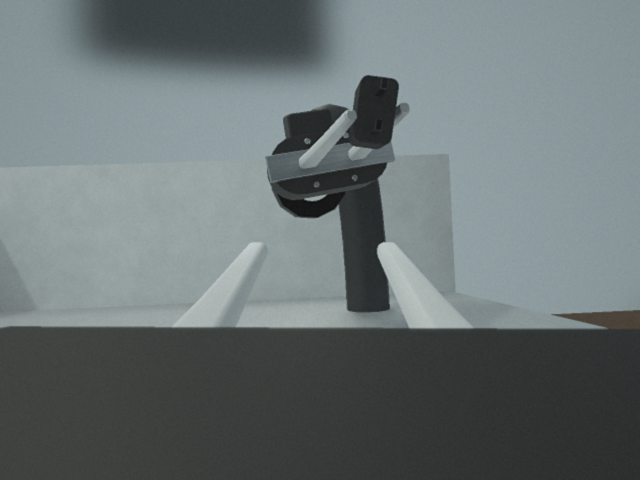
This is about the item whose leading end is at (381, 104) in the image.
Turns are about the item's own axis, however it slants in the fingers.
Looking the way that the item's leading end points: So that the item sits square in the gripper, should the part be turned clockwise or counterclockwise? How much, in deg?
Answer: Clockwise, 17 deg
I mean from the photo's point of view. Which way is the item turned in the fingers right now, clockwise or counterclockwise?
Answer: Clockwise
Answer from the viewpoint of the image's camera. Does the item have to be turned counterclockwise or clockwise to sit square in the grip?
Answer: Counterclockwise
